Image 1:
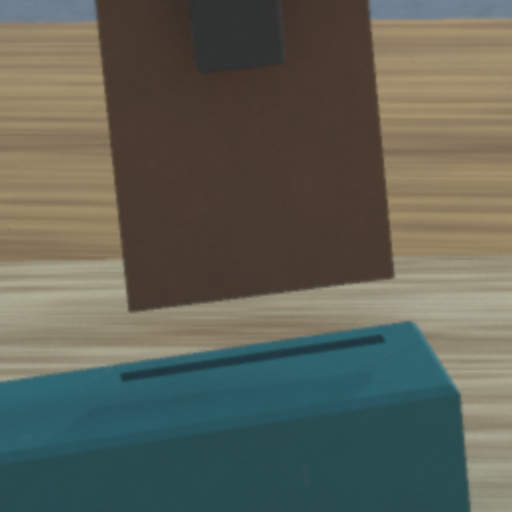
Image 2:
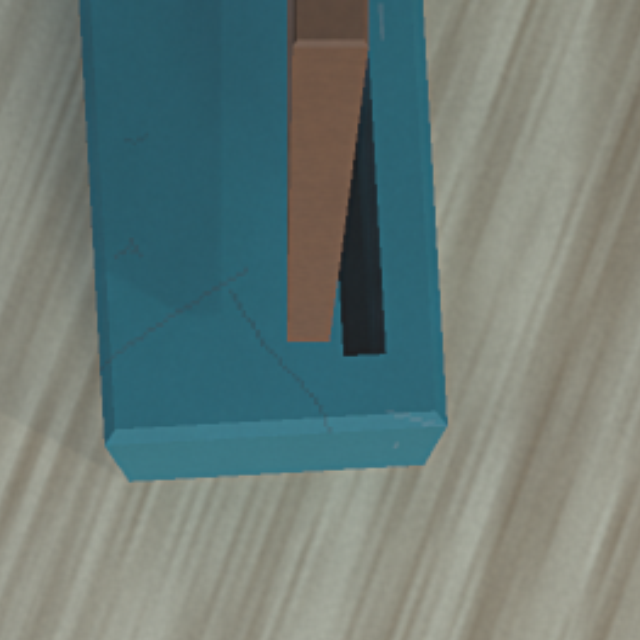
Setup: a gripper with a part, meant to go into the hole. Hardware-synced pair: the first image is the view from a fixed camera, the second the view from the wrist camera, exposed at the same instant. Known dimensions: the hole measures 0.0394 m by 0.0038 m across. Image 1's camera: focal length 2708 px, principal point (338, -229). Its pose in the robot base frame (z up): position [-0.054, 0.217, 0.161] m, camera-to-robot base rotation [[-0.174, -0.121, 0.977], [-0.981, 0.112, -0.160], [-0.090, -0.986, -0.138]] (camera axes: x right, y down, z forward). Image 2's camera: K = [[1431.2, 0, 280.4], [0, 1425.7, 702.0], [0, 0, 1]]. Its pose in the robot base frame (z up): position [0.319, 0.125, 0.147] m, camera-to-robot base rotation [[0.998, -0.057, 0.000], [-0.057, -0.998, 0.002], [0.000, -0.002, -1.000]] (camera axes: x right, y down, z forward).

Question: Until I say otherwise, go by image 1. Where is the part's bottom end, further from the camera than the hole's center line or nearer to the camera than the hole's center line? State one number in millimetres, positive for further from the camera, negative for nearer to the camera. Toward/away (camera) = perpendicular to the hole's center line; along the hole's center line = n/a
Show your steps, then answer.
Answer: Image 1: lower end at (261, 292), hole at (253, 357)
Image 2: lower end at (308, 100), hole at (351, 132)
Let g be the gap along the axis, d the offset away from image 1's camera, and s the offset to the right in image 1
s ≈ 2.1 mm
In image 1 it looks 9.1 mm out along the axis: 0.94 g + 0.34 d = 9.1
In image 2 it looks -3.8 mm across the axis (right is positive): 1.0 d + 0.07 s = -3.8
Solving: g = 11.1 mm, d = -3.9 mm
=> -3.9

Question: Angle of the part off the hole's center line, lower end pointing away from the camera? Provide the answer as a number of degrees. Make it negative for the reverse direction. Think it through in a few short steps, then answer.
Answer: If it were straight, the part would be seen about 71° from end-on
It's seen about 71° from end-on
Its rear end leans 71 - 71 = 0°
=> 0

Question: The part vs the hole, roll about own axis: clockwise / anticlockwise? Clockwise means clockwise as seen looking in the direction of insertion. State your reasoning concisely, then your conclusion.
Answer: Across its lower end, its midline runs from (128, 309) to (393, 275)
Matched to the hole, that would run from (128, 312) to (392, 273)
So it's rolled about 3° clockwise
=> clockwise
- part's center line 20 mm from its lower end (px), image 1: (248, 159)
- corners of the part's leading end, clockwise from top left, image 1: (127, 305), (391, 271), (394, 279), (128, 313)
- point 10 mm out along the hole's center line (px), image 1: (246, 292)
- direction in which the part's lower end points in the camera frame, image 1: [0.09, 0.99, 0.14]
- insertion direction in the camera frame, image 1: [0.09, 0.99, 0.14]
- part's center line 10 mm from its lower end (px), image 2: (310, 41)
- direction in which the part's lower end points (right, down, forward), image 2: [0.00, 0.00, 1.00]
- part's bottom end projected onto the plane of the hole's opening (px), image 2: (305, 154)
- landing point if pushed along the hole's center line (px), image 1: (268, 365)
